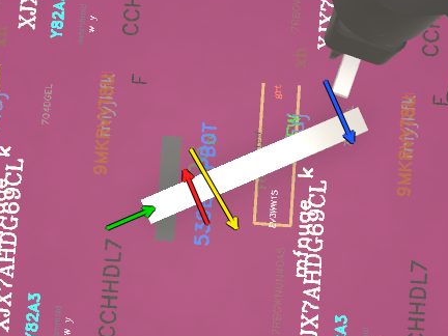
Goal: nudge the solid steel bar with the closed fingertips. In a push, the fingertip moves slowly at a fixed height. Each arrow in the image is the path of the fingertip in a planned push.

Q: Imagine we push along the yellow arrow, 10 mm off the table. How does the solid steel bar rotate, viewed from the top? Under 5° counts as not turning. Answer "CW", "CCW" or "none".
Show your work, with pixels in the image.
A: The push goes from [191, 150] to [236, 227].
In the image, it goes mostly down.
The center of mass is at [254, 165].
The push's line passes left of the center of mass.
Pushing down, left of the center of mass, turns it counterclockwise.
Answer: CCW
